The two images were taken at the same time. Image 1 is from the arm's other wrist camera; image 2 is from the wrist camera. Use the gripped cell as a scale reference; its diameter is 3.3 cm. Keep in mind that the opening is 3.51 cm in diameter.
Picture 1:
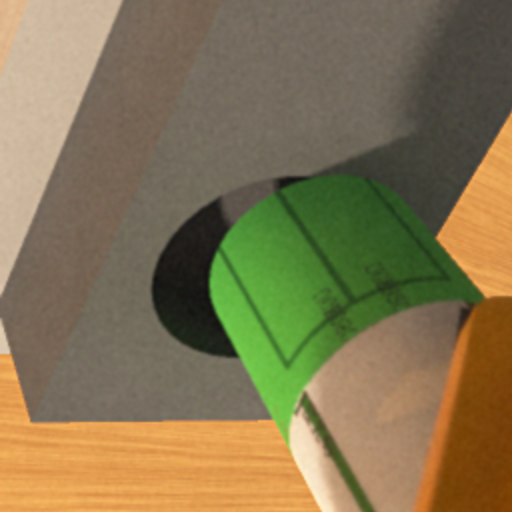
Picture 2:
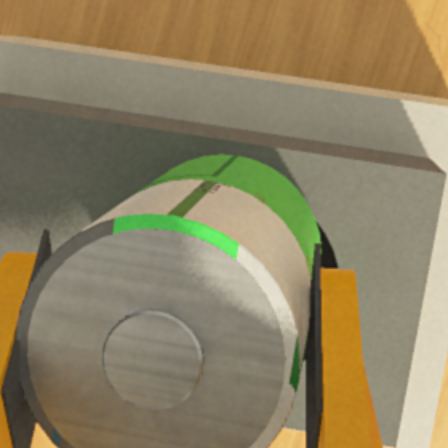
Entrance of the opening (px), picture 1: (277, 272)
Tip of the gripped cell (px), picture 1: (320, 264)
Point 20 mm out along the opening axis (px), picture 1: (328, 358)
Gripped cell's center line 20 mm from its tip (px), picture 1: (374, 343)
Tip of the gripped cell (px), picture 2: (223, 250)
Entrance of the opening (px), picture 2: (237, 285)
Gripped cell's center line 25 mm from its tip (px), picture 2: (201, 284)
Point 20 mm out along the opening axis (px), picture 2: (227, 313)
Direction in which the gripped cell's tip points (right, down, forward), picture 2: [0.16, -0.16, 0.97]
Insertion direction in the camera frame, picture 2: [0.12, -0.15, 0.98]
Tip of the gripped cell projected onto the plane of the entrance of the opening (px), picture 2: (224, 249)
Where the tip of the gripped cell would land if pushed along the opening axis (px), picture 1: (318, 261)

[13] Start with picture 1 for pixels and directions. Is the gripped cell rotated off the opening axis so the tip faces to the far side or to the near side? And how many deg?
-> 2.3° to the far side

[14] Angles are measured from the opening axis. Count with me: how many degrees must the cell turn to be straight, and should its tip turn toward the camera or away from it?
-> 2.3 degrees, toward the camera.

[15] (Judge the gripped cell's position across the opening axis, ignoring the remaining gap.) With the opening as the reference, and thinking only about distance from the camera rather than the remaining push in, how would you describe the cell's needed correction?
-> Closer to the camera

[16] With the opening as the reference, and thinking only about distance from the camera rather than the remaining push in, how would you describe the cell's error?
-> Further from the camera than the target
